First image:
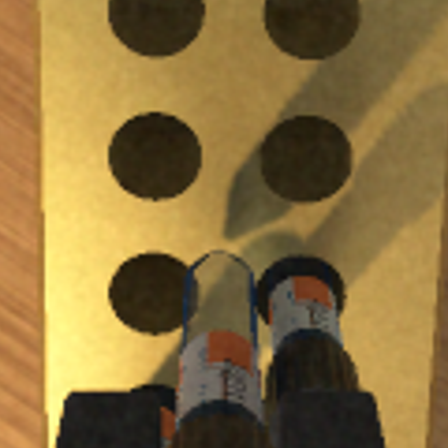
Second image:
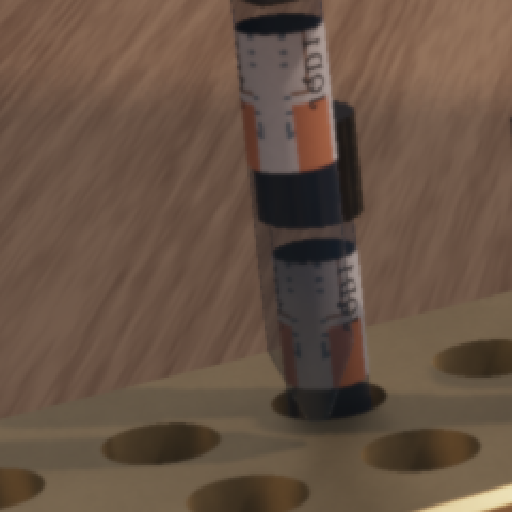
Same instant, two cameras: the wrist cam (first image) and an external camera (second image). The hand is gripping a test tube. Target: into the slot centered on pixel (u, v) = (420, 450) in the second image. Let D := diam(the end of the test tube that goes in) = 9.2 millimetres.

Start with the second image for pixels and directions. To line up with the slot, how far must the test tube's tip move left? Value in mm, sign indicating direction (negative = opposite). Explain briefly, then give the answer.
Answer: Tip at (317, 418), slot at (420, 450)
Gap along the axis ≈ 2.8 mm
Pushed straight in, it lands at (320, 443)
Its miss has a component of 99.6 px left
Scale that way ≈ 9.44 px/mm
Offset = 99.6 / 9.44 = 10.6 mm
Answer: -10.6
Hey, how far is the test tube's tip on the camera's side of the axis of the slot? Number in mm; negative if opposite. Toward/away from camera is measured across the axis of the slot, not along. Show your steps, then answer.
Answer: The second image: tip at (317, 418), slot at (420, 450)
The first image: tip at (219, 256), slot at (154, 294)
Let g be the gap along the axis, d the offset away from the second image's camera, and s the offset to the right in the second image
s ≈ -10.5 mm
In the second image it looks 4.2 mm out along the axis: 0.94 g + 0.35 d + 0.01 s = 4.2
In the first image it looks 8.3 mm across the axis (right is positive): 0.93 d - 0.37 s = 8.3
Solving: g = 2.8 mm, d = 4.7 mm
Answer: -4.7
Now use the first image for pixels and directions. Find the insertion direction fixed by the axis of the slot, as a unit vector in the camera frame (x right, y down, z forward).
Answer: [0.00, -0.27, 0.96]
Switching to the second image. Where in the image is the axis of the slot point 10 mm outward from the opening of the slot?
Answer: (413, 361)
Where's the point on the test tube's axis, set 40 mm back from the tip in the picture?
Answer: (281, 52)
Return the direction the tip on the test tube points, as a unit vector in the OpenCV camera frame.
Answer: [0.04, 0.92, 0.40]
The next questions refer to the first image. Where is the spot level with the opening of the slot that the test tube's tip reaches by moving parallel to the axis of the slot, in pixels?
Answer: (219, 247)
